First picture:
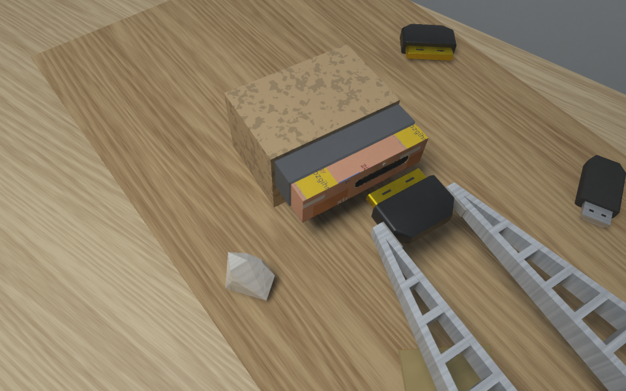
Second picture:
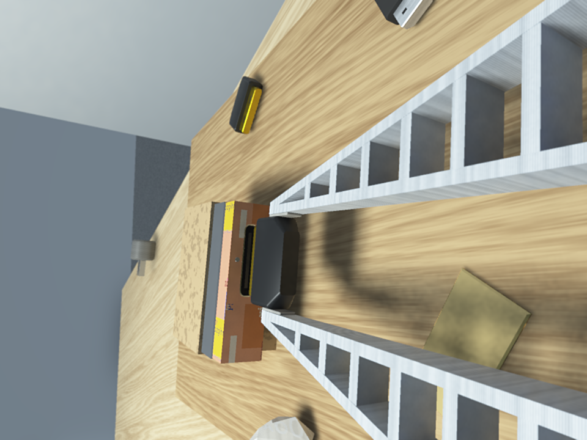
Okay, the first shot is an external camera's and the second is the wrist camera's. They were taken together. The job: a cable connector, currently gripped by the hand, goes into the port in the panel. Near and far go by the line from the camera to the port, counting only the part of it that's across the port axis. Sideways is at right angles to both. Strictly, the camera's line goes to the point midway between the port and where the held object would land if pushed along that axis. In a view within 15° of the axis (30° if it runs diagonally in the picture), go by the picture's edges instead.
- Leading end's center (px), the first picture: (392, 183)
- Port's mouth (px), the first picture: (382, 171)
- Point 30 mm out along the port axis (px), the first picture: (422, 219)
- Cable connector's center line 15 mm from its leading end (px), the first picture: (412, 207)
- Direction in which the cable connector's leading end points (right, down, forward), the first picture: [-0.53, -0.73, 0.43]
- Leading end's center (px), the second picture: (256, 260)
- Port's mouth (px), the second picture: (248, 260)
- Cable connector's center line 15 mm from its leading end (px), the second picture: (273, 261)
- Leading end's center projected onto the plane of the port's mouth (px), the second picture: (248, 260)
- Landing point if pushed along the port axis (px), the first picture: (382, 171)
